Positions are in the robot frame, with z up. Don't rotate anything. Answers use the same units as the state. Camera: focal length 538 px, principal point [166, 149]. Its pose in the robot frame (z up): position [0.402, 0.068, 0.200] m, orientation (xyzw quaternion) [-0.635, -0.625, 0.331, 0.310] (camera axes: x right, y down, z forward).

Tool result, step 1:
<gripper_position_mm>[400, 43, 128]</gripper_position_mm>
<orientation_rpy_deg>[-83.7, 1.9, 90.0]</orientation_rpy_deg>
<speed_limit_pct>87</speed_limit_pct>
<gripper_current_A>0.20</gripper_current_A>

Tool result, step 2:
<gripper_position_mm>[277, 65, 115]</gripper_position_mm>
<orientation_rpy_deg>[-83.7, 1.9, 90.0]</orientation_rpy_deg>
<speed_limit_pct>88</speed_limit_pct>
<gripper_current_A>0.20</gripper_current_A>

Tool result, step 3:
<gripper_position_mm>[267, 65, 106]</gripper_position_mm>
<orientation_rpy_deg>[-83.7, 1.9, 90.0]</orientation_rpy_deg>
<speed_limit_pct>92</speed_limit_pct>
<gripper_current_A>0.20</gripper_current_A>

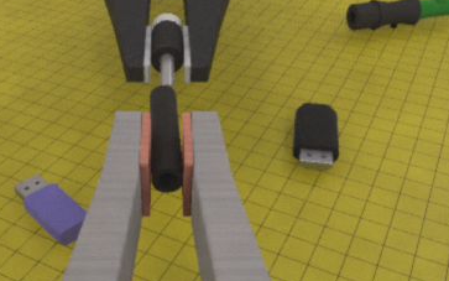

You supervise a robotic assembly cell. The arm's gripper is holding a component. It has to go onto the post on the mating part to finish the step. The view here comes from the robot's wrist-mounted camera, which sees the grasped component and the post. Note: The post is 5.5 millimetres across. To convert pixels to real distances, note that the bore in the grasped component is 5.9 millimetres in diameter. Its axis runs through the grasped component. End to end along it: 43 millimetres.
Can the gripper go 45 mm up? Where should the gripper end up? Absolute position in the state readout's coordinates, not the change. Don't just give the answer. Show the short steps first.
Now at [267, 65, 106]
Move by [0, 0, 45]
x: 267 + 0 = 267
y: 65 + 0 = 65
z: 106 + 45 = 151
Answer: [267, 65, 151]

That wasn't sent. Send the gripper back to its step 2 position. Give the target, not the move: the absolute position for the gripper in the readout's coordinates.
[277, 65, 115]
